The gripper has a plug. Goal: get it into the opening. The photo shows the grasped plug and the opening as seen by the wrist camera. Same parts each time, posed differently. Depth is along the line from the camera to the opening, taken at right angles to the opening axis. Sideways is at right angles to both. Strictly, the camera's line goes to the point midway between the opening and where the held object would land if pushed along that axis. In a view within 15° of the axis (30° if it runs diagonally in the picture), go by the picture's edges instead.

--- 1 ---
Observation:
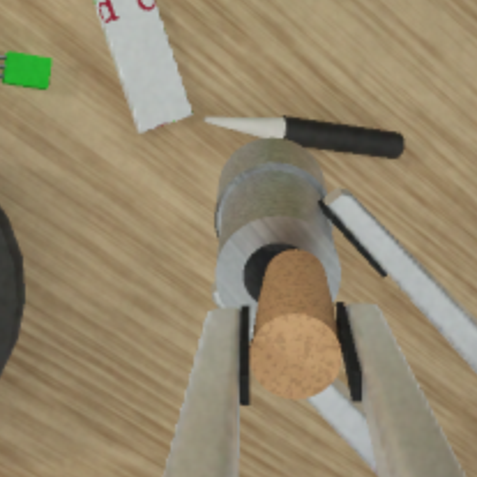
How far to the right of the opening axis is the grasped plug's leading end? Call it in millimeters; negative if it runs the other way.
+3
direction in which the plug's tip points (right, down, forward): [0.03, -0.21, 0.98]

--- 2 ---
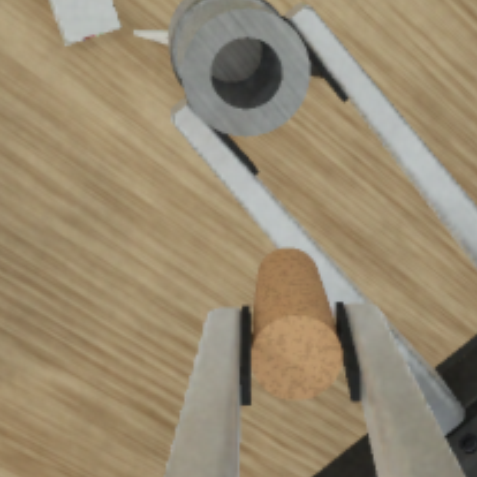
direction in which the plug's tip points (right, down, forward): [-0.01, -0.23, 0.97]
